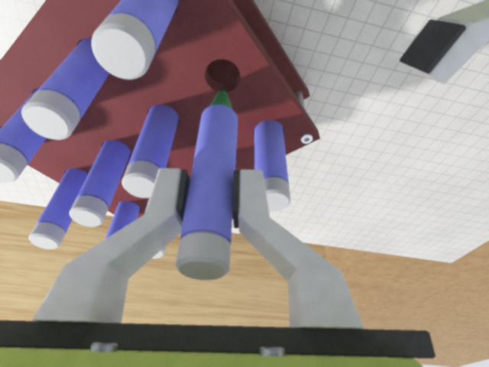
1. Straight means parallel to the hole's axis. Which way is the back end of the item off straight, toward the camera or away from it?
Away from the camera, by 3°.
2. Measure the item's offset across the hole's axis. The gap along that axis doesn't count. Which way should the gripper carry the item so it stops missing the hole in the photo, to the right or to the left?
It should carry it to the left.
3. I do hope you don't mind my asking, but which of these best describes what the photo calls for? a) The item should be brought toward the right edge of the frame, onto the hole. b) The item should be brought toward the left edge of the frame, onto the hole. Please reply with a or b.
b
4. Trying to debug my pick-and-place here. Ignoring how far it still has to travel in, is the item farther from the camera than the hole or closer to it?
Farther
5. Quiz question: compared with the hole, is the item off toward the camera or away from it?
Away from it
